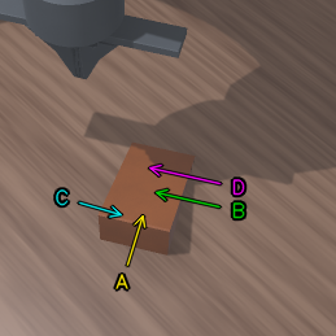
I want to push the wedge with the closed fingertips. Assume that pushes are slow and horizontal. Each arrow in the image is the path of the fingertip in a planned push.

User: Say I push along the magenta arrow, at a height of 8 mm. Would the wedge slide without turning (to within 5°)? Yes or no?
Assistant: No

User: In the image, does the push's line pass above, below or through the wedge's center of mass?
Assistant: Above it

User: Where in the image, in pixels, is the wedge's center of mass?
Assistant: (145, 202)

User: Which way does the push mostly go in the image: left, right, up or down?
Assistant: left

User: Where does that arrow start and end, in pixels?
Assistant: From (220, 183) to (150, 168)
